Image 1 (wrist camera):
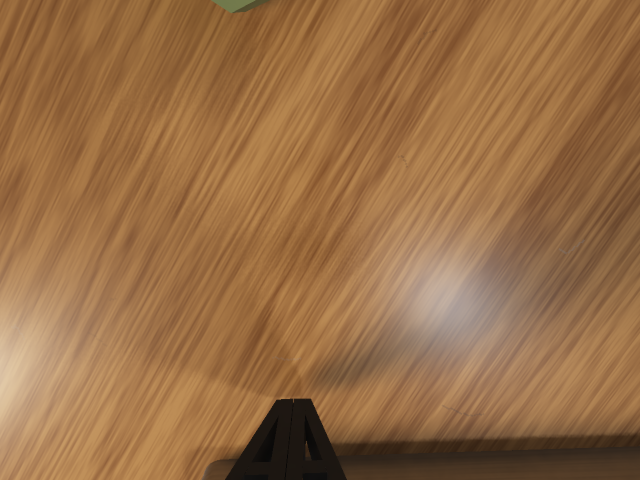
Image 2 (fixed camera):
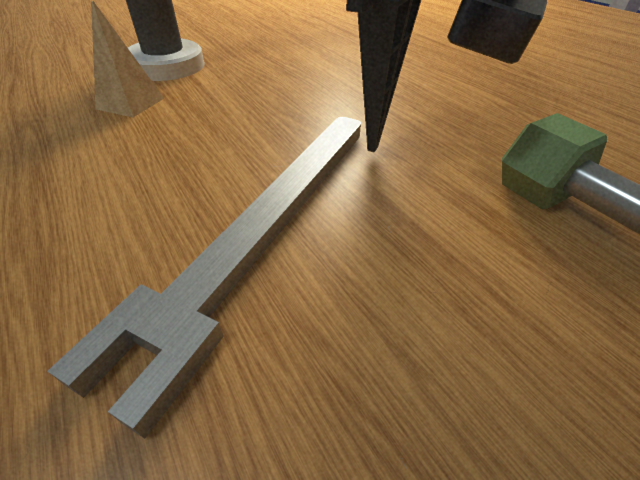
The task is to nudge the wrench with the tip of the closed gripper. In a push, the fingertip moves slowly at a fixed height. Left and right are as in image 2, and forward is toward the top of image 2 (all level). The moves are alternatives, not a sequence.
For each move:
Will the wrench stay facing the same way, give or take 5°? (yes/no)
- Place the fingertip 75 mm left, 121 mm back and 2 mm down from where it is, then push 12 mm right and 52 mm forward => yes
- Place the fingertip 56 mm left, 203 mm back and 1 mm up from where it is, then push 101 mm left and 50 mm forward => no
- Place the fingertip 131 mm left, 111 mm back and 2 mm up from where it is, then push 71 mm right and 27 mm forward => yes
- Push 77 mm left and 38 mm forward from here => no
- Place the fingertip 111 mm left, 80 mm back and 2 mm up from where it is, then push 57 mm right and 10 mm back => no
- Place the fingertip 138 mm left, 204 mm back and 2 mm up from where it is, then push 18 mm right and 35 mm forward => yes
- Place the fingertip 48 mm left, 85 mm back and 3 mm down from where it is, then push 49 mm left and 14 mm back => yes
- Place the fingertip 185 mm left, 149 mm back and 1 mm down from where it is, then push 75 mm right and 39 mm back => no
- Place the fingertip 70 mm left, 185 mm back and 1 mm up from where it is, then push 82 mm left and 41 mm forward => no
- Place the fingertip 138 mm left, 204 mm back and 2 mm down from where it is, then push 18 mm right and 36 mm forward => yes
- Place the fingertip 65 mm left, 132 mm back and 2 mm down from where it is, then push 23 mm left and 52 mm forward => yes
